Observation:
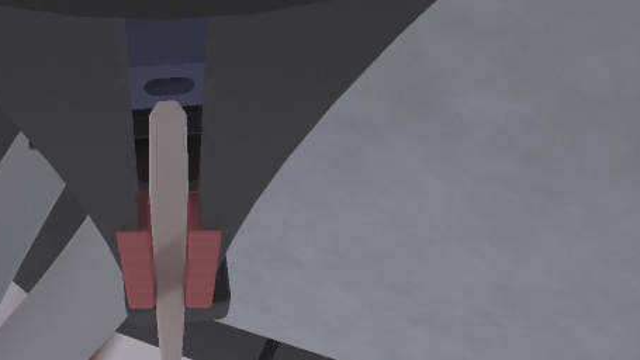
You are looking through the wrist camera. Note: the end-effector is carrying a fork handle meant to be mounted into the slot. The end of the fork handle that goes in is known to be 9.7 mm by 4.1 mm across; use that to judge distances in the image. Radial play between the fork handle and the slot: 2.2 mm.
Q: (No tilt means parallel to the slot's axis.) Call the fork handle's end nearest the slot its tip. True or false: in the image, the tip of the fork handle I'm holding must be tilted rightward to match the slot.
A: False
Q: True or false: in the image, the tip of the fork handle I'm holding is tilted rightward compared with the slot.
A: True
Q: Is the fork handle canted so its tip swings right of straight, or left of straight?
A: Right
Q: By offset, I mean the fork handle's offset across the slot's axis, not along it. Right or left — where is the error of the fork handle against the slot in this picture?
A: Left
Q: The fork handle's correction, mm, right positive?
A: 0.8 mm
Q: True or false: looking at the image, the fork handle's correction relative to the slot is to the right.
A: True
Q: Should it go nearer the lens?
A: No
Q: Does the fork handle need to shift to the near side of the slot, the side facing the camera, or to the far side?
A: far
